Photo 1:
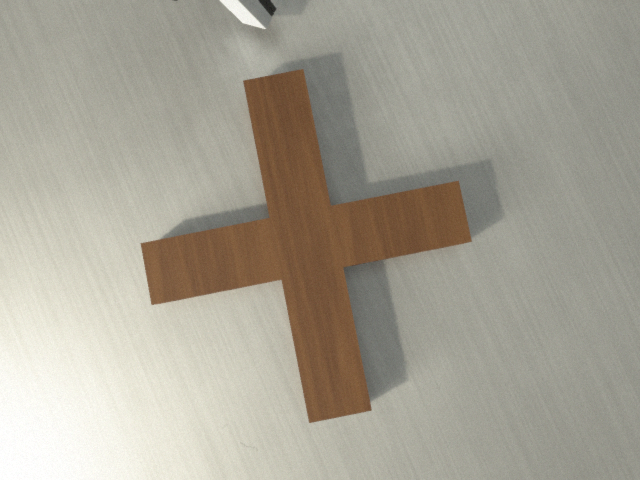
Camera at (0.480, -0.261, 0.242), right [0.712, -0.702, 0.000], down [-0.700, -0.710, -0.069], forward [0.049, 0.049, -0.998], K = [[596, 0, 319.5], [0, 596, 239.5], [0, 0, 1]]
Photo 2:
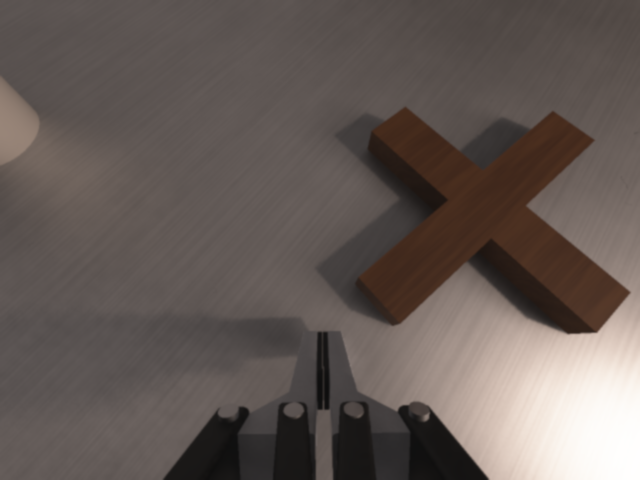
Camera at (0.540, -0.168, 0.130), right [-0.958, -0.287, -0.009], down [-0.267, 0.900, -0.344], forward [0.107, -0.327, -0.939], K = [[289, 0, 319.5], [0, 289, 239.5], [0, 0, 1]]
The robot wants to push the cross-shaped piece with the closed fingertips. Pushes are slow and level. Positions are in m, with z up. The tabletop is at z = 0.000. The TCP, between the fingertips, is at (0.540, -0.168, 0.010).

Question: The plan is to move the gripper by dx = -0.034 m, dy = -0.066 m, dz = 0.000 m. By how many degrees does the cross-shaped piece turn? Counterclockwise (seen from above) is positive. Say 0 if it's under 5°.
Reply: -8
